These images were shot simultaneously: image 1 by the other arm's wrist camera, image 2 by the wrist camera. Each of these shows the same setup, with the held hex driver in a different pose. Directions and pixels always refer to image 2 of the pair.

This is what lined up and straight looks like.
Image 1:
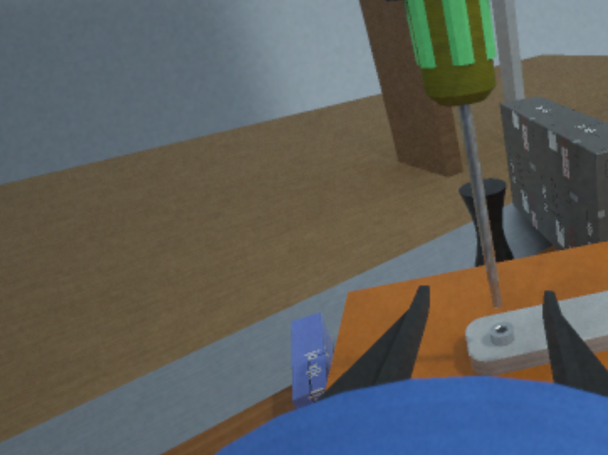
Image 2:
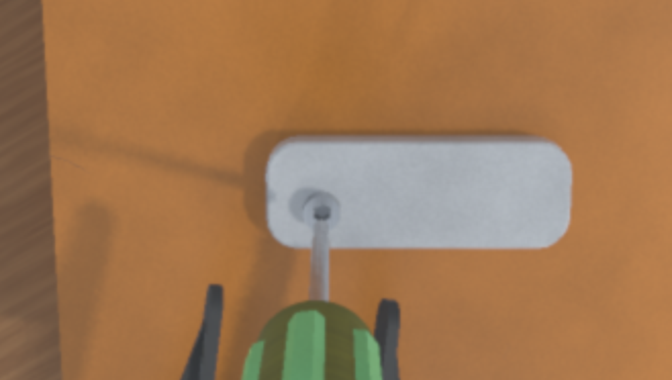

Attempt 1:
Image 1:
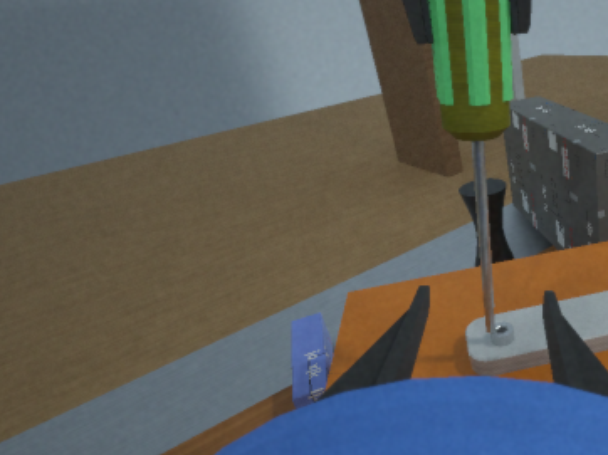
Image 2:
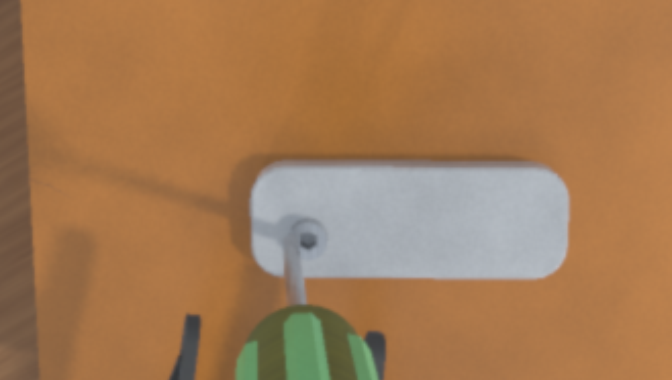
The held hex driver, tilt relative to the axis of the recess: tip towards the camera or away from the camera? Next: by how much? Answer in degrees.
2 degrees away

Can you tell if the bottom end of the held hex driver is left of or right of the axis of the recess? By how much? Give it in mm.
3.7 mm left

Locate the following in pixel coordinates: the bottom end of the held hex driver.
(290, 241)

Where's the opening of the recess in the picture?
(307, 241)

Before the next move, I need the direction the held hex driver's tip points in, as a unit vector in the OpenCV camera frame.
[-0.07, -0.17, 0.98]

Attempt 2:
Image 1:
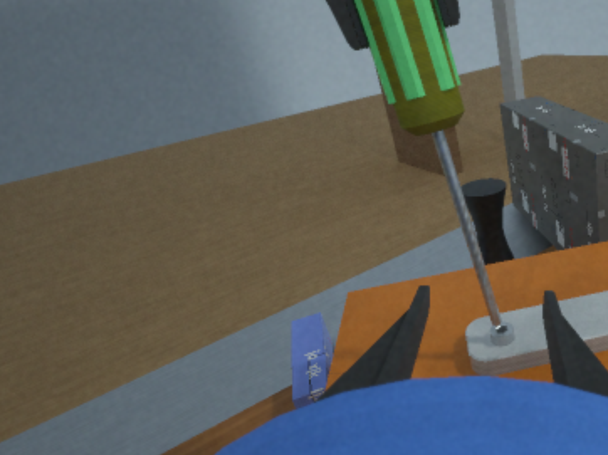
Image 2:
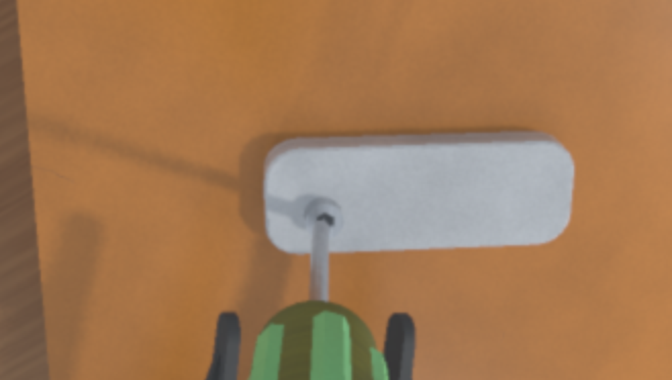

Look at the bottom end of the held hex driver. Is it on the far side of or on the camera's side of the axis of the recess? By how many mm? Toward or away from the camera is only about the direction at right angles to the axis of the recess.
0.3 mm to the camera's side

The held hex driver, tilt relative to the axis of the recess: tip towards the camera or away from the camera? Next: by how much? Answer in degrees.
9 degrees away

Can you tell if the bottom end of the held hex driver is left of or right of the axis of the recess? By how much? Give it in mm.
1.0 mm left

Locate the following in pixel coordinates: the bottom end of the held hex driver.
(321, 227)

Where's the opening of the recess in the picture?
(324, 222)

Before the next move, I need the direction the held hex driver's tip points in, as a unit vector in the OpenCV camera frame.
[0.00, -0.20, 0.98]

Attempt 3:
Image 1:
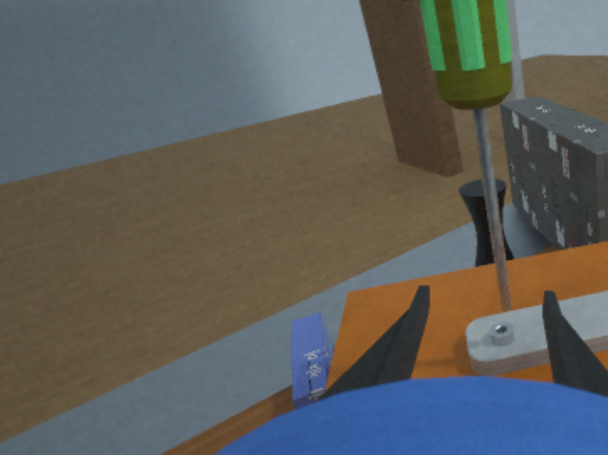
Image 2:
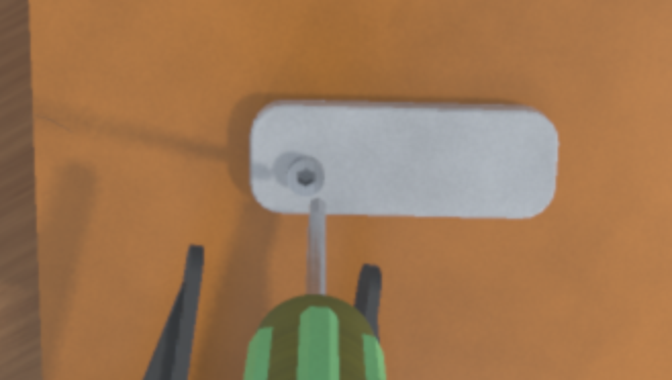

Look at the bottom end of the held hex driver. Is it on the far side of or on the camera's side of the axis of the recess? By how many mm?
2.9 mm to the far side

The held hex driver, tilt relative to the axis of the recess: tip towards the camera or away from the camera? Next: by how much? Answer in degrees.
2 degrees towards

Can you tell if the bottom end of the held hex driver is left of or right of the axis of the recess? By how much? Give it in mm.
2.9 mm right

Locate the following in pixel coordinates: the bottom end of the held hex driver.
(317, 204)

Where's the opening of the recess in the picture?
(305, 178)

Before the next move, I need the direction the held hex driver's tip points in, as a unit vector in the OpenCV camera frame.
[-0.01, -0.25, 0.97]

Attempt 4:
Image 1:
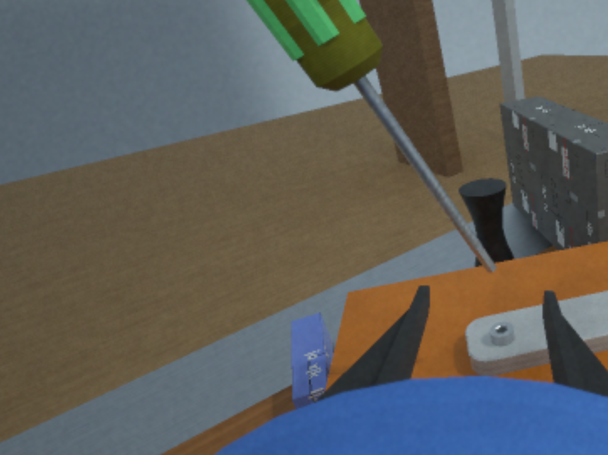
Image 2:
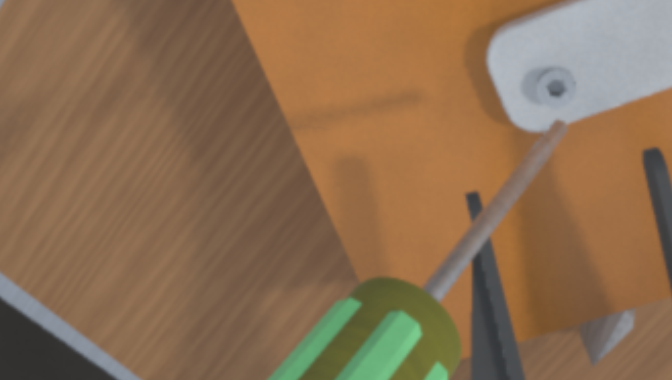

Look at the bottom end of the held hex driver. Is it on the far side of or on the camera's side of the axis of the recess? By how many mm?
0.9 mm to the far side

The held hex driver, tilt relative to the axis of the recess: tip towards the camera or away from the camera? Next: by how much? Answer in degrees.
9 degrees towards

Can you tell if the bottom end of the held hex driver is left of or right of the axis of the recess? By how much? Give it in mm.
0.5 mm right

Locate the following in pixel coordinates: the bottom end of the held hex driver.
(560, 126)

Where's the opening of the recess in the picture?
(556, 89)

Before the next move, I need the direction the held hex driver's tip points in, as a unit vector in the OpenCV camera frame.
[0.49, -0.43, 0.76]
